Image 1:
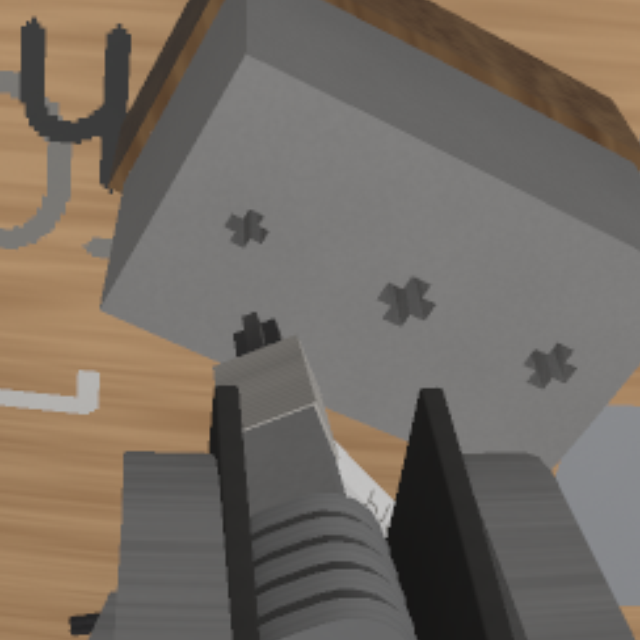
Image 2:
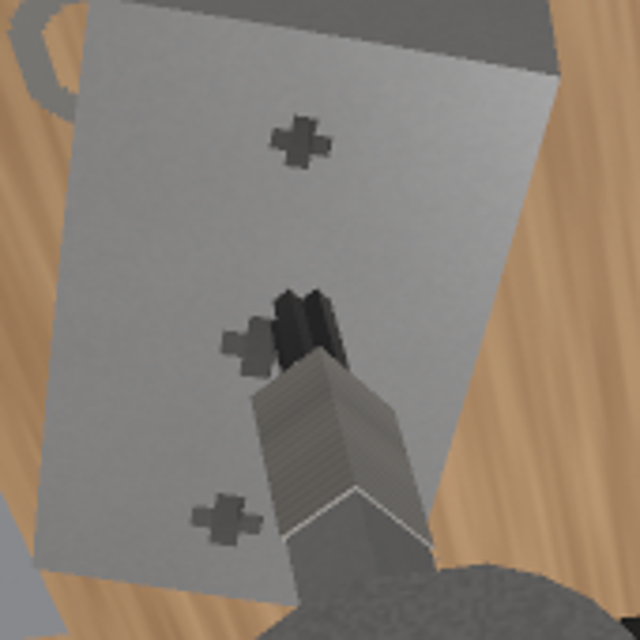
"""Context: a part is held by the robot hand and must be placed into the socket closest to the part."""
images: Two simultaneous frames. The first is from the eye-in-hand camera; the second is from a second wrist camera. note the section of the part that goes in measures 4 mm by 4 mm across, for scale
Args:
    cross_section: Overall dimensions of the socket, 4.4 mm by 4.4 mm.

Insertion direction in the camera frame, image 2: [-0.02, -0.65, 0.76]
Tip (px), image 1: (256,331)

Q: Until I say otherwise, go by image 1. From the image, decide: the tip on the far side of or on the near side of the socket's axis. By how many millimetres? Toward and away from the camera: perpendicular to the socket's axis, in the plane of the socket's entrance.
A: Near side, 0.5 mm
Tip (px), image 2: (299,310)

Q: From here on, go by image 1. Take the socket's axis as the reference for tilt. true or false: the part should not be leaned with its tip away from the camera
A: true

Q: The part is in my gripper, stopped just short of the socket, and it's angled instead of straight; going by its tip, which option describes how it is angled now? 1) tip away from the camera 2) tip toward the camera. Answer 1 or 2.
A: 1
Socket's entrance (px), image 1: (246,228)

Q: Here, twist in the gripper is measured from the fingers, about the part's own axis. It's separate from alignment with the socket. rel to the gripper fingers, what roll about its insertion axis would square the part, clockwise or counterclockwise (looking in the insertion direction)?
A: clockwise
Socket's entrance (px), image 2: (301,142)
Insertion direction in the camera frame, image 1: [0.07, -0.41, 0.91]
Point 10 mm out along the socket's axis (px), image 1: (246,282)
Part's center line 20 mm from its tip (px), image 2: (357,536)
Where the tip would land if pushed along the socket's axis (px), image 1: (255,224)

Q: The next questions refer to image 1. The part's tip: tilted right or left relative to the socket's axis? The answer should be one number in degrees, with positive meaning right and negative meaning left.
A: -5

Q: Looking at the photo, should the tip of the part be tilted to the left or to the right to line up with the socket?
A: To the right.
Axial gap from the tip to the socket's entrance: 18.8 mm
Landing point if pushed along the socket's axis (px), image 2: (311,151)

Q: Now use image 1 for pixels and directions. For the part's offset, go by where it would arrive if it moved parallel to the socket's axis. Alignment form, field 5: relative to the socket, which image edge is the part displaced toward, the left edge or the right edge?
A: Right edge

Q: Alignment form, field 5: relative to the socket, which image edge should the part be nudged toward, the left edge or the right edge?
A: Left edge
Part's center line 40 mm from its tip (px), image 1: (315,611)

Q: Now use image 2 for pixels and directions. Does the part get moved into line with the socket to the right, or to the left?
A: left
